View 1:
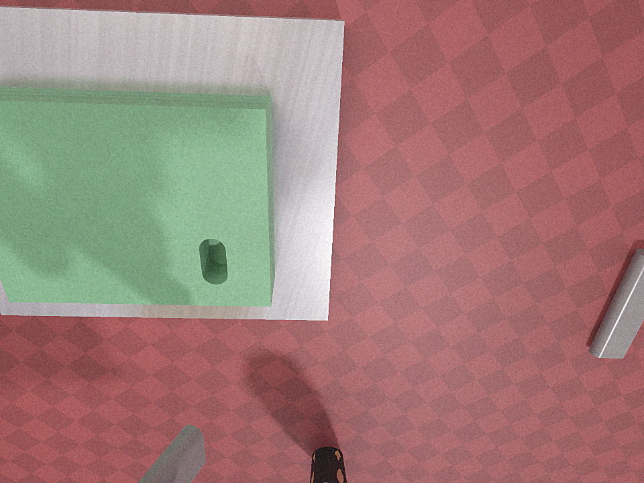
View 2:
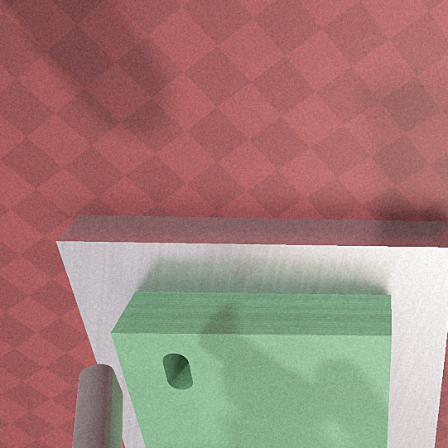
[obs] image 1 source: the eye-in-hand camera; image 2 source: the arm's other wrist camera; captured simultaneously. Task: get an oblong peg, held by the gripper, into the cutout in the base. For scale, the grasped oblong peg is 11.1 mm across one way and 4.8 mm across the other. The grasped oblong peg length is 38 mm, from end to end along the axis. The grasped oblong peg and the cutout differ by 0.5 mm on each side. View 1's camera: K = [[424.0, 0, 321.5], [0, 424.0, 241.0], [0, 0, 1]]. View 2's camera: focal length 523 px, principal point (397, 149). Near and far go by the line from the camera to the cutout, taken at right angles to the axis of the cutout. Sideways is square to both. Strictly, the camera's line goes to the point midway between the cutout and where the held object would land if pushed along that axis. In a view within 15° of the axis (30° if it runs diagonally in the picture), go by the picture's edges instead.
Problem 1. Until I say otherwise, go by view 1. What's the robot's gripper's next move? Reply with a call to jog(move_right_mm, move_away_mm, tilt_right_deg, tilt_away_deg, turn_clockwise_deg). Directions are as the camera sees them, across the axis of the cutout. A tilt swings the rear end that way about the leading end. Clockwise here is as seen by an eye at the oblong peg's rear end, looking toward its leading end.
jog(-7.6, -27.1, 22, -2, 0)
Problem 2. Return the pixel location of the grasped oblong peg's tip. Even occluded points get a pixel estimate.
(194, 445)
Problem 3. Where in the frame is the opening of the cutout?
(213, 262)
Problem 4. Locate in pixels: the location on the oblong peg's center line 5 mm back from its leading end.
(179, 465)
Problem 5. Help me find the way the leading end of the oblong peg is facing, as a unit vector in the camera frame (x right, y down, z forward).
[0.35, -0.37, 0.86]
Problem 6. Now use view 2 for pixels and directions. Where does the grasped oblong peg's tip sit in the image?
(101, 386)
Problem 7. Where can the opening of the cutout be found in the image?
(177, 371)
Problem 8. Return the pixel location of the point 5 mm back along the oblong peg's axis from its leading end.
(100, 414)
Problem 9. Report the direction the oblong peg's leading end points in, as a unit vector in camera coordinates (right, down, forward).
[-0.38, -0.52, 0.76]
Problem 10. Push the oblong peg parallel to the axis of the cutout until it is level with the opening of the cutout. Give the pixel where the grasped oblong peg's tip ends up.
(161, 277)
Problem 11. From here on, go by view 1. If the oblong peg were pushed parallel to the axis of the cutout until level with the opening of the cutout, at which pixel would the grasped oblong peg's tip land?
(218, 354)
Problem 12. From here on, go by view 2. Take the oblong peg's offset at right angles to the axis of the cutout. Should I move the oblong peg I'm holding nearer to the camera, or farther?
I should move it farther.
